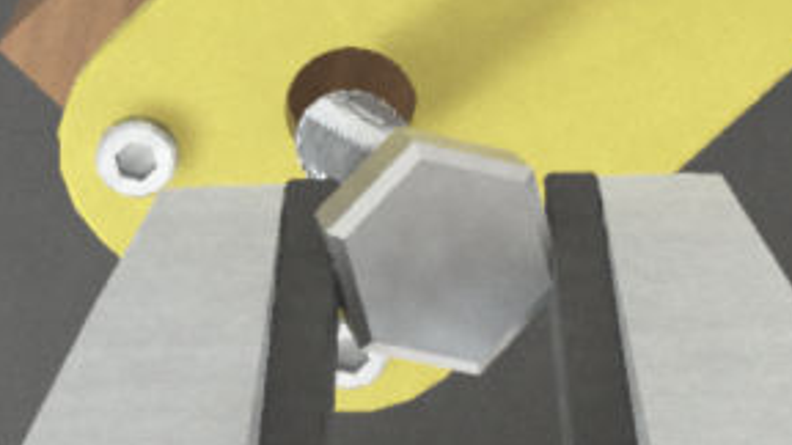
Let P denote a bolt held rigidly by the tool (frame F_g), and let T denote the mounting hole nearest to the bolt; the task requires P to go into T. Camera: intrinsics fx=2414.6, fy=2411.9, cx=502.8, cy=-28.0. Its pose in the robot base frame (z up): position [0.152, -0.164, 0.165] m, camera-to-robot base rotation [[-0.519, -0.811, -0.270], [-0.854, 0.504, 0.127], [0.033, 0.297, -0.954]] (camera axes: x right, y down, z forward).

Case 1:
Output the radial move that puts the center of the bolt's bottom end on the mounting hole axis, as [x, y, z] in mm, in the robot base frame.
[0.7, -0.6, 0.0]
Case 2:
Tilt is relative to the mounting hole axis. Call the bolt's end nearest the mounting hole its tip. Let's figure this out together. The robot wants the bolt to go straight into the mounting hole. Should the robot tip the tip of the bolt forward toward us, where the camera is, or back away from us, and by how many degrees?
Forward toward us, 12 degrees.
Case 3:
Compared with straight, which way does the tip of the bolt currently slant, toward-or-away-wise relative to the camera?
Away from the camera
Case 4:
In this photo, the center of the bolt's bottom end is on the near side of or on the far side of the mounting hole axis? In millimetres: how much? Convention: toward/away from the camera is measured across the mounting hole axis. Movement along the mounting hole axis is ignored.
0.9 mm to the far side
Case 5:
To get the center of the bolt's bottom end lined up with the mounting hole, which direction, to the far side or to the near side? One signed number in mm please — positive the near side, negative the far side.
0.9
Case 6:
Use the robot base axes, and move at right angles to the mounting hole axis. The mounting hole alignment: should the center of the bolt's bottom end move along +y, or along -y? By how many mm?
0.6 mm -y
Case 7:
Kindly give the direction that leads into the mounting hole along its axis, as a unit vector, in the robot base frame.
[0.00, 0.00, -1.00]
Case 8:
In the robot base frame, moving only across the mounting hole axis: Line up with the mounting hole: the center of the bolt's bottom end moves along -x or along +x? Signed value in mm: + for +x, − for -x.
0.7
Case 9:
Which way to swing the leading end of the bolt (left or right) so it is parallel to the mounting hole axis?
right
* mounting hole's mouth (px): (351, 110)
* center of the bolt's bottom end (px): (347, 141)
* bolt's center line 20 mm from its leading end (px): (409, 214)
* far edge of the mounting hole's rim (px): (346, 172)
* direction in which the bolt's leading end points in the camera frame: [-0.21, -0.10, 0.97]
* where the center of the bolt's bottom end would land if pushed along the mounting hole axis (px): (349, 125)
